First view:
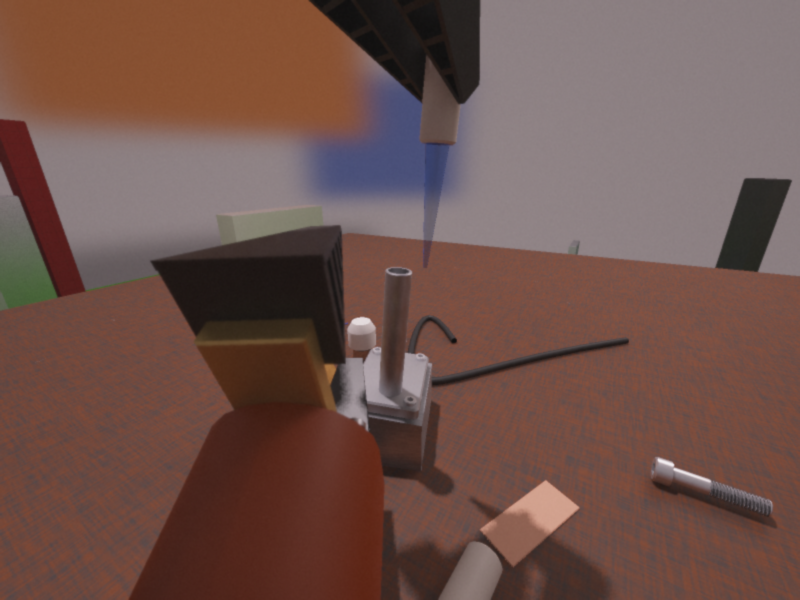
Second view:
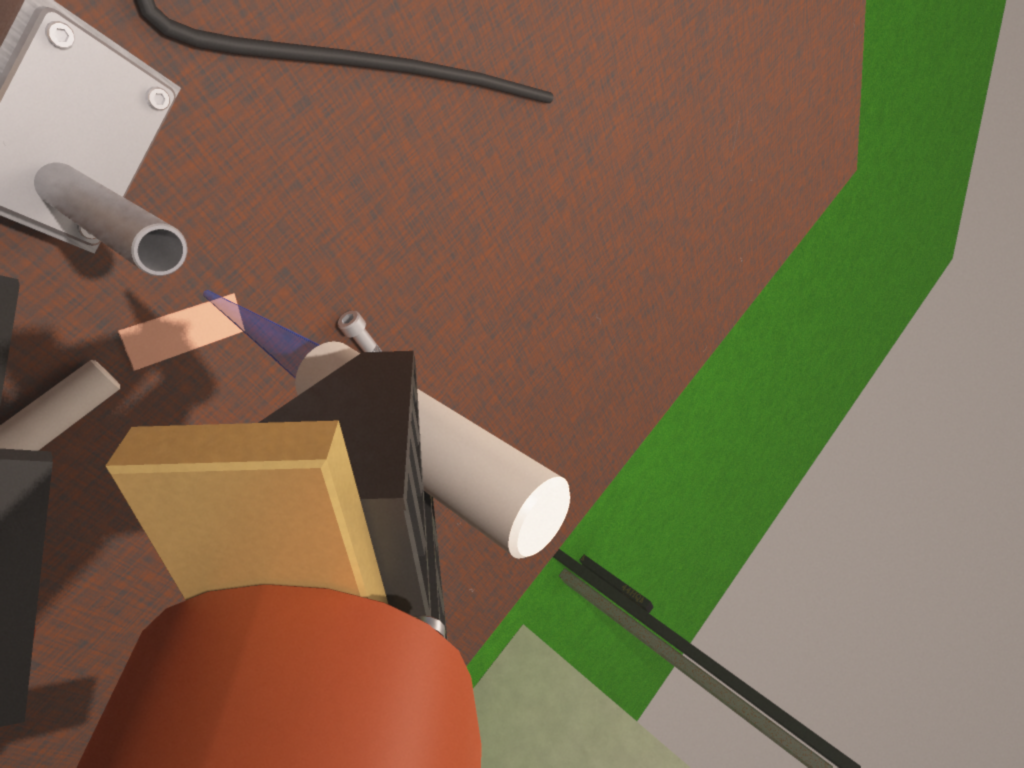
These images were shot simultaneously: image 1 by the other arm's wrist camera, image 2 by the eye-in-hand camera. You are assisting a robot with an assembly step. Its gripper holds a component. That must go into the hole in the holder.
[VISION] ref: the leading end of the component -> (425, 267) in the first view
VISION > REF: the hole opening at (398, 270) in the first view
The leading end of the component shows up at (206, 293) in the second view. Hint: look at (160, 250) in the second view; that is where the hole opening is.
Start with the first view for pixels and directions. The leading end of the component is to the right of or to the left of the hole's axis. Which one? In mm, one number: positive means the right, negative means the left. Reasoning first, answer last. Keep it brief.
Tip at (425, 267), hole at (398, 270)
Gap along the axis ≈ 4.5 mm
Pushed straight in, it lands at (424, 276)
Its miss has a component of 25.6 px to the right
Scale that way ≈ 2.09 px/mm
Offset = 25.6 / 2.09 = 12.2 mm
=> +12.2

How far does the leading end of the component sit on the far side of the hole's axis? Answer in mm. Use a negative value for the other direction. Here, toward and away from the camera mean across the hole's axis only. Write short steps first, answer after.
The first view: tip at (425, 267), hole at (398, 270)
The second view: tip at (206, 293), hole at (160, 250)
Let g be the gap along the axis, d the offset away from the first view's camera, and s the offset to the right in the first view
s ≈ 12.3 mm
In the first view it looks 2.4 mm out along the axis: 0.96 g + 0.28 d - 0.01 s = 2.4
In the second view it looks 2.9 mm across the axis (down is positive): -0.96 d - 0.27 s = 2.9
Solving: g = 4.5 mm, d = -6.5 mm
=> -6.5

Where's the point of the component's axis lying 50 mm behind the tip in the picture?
(436, 150)

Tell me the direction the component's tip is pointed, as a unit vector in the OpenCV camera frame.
[-0.07, 0.93, 0.36]

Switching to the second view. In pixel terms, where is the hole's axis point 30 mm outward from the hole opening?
(221, 289)

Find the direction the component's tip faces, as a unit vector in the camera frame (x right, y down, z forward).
[-0.73, -0.40, 0.55]

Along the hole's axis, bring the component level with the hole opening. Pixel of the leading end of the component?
(198, 288)

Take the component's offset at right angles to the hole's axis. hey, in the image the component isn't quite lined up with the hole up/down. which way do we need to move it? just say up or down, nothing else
up
